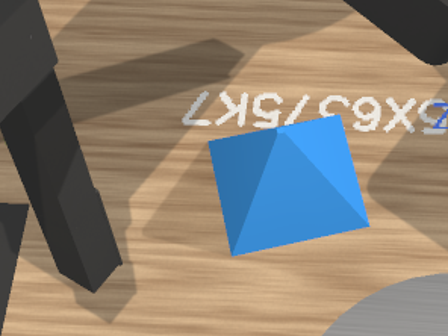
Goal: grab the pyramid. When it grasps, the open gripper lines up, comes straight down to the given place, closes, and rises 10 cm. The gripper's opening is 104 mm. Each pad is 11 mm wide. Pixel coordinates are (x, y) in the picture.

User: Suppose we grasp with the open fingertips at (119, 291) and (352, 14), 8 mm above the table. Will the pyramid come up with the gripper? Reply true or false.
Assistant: false
